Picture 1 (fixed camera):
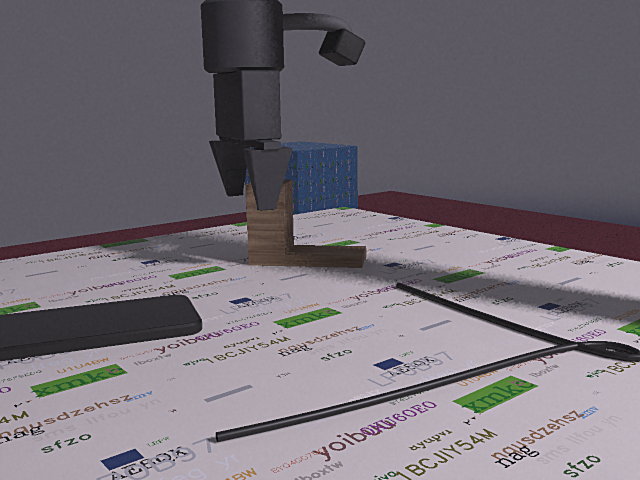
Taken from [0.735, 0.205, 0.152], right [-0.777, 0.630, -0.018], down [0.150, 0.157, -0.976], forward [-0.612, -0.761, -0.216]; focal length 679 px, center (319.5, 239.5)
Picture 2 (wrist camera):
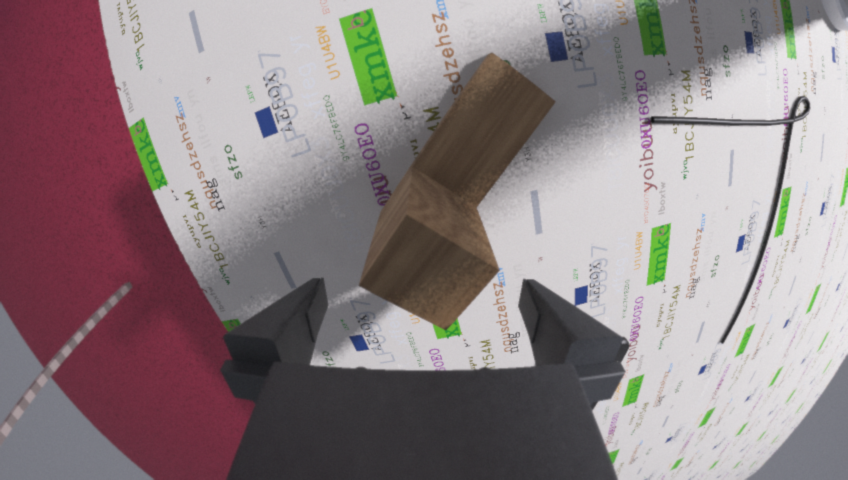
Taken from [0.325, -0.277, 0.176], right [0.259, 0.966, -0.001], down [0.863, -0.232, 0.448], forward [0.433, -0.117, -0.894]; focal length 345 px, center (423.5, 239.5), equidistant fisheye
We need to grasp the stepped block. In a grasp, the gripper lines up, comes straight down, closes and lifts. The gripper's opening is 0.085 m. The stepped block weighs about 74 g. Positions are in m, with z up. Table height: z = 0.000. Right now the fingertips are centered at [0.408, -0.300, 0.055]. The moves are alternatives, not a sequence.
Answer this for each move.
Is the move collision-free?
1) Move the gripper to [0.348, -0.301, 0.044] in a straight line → Yes.
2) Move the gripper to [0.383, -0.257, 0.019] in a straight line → No.
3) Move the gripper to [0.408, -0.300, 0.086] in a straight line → Yes.
